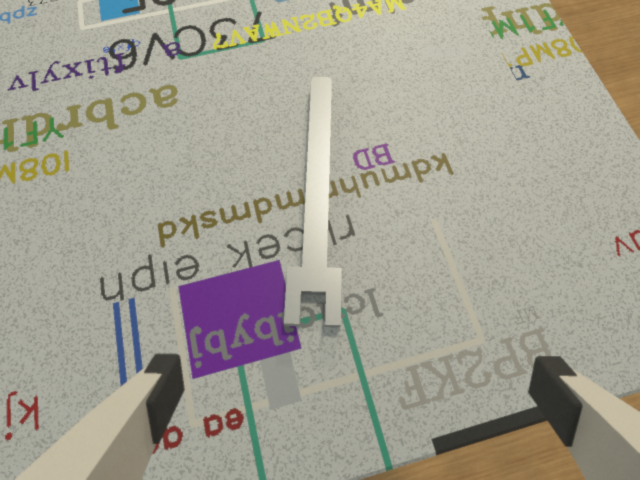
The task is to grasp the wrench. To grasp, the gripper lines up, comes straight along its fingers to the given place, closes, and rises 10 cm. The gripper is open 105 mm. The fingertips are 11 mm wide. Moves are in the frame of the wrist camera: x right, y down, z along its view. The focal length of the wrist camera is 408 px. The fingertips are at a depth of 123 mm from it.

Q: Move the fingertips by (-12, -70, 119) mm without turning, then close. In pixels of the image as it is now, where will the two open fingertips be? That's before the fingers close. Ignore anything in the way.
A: (229, 189) and (406, 189)

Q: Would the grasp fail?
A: No.

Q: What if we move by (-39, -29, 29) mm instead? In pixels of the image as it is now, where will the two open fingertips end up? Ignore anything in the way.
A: (105, 269) and (385, 270)

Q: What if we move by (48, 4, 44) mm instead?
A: (336, 346) and (592, 348)
